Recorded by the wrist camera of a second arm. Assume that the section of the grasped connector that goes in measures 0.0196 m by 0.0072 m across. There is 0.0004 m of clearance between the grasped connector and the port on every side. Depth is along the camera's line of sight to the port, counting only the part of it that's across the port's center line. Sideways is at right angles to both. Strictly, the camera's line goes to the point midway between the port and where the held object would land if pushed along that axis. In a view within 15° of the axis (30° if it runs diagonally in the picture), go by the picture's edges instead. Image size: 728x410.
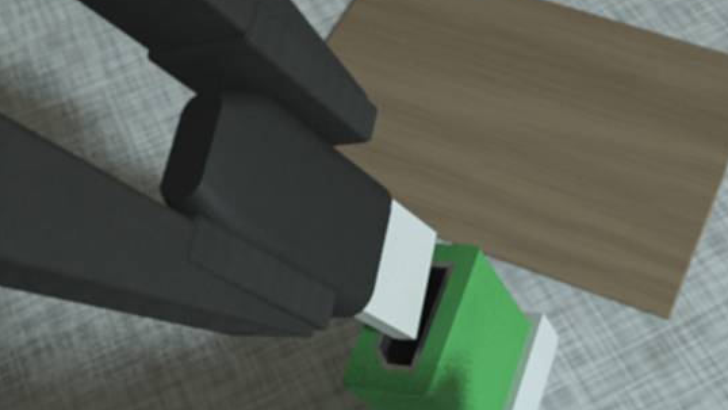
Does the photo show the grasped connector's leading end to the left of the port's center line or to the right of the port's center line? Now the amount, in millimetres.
Right, 3.1 mm
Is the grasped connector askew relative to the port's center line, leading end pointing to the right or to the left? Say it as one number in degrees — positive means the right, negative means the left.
11
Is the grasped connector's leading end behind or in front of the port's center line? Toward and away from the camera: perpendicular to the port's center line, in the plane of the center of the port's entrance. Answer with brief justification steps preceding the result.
Leading end at (410, 285), port at (411, 314)
Gap along the axis ≈ 3.8 mm
Pushed straight in, it lands at (419, 297)
Its miss has a component of 7.7 px away from the viewer
Scale that way ≈ 4.13 px/mm
Offset = 7.7 / 4.13 = 1.9 mm
Answer: Behind
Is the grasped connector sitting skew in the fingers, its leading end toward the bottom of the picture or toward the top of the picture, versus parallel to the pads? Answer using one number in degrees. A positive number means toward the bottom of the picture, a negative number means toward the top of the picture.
0
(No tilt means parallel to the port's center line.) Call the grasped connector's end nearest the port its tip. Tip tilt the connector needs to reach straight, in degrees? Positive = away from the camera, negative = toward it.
-5°
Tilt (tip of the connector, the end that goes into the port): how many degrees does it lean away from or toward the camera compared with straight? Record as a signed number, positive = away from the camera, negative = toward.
5°
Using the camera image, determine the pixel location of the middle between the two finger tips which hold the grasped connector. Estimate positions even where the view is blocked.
(306, 218)
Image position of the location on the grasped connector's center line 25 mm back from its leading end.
(318, 227)
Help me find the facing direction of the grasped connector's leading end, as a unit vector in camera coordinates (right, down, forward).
[0.45, 0.30, 0.84]
